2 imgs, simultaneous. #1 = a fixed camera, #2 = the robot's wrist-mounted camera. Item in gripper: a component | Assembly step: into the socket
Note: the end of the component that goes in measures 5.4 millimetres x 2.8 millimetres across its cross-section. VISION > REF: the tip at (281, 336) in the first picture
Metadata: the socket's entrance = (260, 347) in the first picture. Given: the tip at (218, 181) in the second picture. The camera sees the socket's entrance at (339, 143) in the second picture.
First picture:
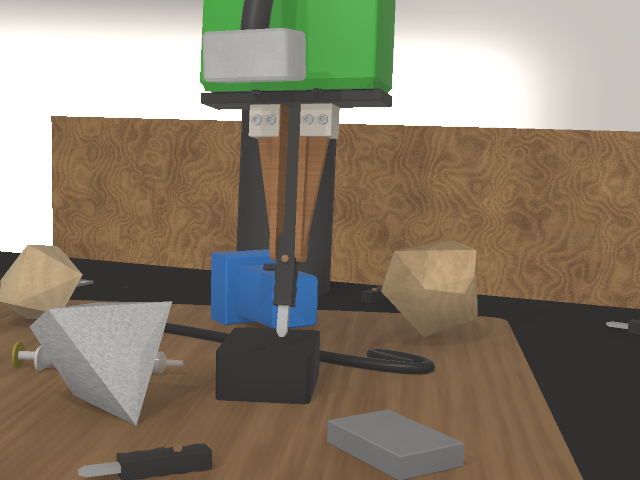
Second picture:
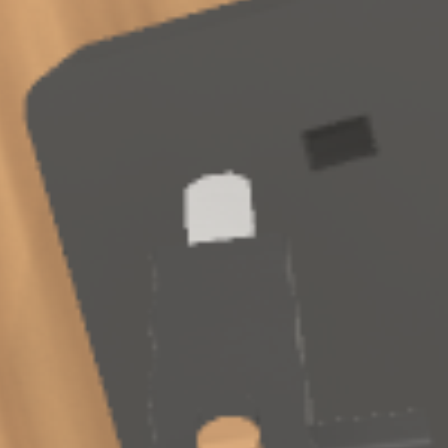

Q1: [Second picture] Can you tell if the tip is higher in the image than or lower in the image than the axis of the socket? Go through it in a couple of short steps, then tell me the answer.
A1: Tip at (218, 181), socket at (339, 143)
Gap along the axis ≈ 6.5 mm
Pushed straight in, it lands at (221, 167)
Its miss has a component of 24.2 px down in the image
Scale that way ≈ 10.88 px/mm
Offset = 24.2 / 10.88 = 2.2 mm
=> lower

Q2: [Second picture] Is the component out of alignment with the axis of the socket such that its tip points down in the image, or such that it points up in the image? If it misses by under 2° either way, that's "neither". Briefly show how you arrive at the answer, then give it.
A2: Tip at (218, 181)
30 mm back along its center line: (232, 405)
If it were straight, that would be at (200, 271)
The difference has a component of 141.2 px down in the image
At about 14.82 px/mm, that's 141.2 / 14.82 = 9.5 mm
Its tail end leans asin(9.5 / 30) = 18° that way, so its tip points up in the image
=> up

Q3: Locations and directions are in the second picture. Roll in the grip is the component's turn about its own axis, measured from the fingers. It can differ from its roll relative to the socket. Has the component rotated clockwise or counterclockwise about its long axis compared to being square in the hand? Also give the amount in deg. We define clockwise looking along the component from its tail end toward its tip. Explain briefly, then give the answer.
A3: Across its tip, its midline runs from (204, 183) to (232, 179)
Square in the fingers, that would run from (204, 181) to (233, 180)
So it's rolled about 6° counterclockwise
=> 6° counterclockwise

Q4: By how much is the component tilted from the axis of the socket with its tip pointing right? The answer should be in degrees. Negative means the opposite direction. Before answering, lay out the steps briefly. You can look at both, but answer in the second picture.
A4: Tip at (218, 181)
30 mm back along its center line: (232, 405)
If it were straight, that would be at (200, 271)
The difference has a component of 31.1 px right
At about 14.87 px/mm, that's 31.1 / 14.87 = 2.1 mm
Its tail end leans asin(2.1 / 30) = 4° that way, so its tip points left
=> -4
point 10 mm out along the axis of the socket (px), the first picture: (260, 329)
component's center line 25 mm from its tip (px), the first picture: (285, 288)
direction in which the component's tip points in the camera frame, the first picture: [-0.07, 0.98, -0.20]
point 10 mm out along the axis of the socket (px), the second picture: (344, 164)
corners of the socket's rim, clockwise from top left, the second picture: (301, 134), (366, 115), (377, 153), (312, 171)
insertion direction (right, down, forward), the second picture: [0.04, -0.01, 1.00]
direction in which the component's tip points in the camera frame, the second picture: [-0.03, -0.33, 0.94]
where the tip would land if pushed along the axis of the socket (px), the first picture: (281, 349)

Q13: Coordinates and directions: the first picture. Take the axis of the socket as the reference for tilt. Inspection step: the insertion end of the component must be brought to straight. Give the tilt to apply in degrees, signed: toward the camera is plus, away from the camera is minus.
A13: -19°

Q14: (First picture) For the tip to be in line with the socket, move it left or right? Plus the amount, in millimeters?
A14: 10.8 mm left

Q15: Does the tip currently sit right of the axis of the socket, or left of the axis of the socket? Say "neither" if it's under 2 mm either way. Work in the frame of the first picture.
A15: right
